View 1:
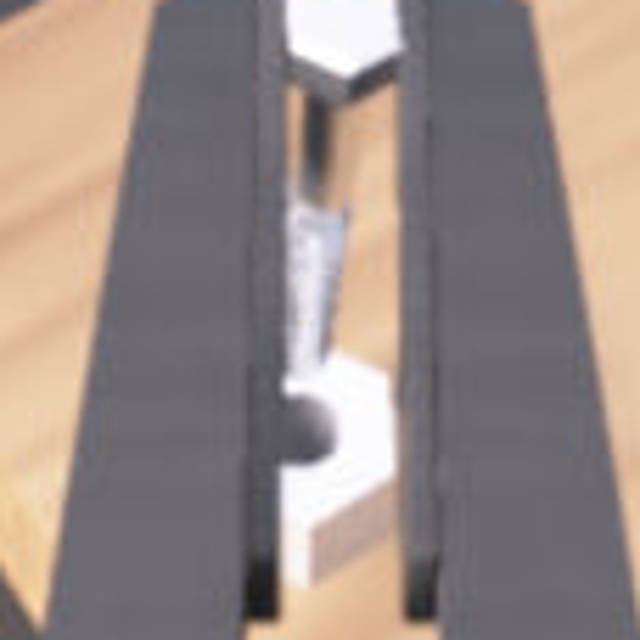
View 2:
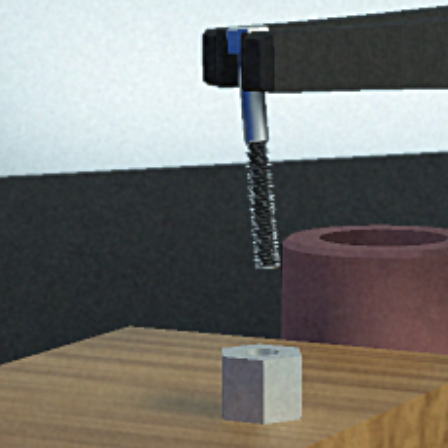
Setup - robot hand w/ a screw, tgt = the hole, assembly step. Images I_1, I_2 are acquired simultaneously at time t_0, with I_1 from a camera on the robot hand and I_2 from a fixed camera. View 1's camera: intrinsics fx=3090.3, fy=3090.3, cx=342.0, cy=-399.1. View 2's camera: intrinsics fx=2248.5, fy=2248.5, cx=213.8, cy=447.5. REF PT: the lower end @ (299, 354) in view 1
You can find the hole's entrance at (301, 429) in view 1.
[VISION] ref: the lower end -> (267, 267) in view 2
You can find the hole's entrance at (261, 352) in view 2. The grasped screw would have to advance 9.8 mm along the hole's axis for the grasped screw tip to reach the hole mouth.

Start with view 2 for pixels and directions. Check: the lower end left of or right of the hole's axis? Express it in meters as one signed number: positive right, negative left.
0.001

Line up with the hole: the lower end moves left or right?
Left

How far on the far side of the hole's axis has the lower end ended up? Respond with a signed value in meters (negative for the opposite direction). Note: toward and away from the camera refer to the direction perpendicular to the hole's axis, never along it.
0.000

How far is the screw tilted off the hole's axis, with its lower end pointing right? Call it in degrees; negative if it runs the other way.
5.0

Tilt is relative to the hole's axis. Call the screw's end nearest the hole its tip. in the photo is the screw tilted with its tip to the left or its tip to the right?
right

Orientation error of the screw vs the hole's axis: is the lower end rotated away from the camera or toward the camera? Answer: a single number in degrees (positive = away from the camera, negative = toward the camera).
-2.6
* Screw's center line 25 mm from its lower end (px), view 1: (341, 49)
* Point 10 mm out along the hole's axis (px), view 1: (299, 336)
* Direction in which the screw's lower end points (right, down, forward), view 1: [-0.08, 0.69, 0.72]
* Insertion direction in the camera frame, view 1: [0.00, 0.66, 0.76]
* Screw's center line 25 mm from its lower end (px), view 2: (248, 47)
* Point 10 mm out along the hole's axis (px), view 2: (261, 266)
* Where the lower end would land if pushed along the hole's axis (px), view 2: (267, 351)
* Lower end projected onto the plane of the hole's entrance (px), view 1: (301, 446)
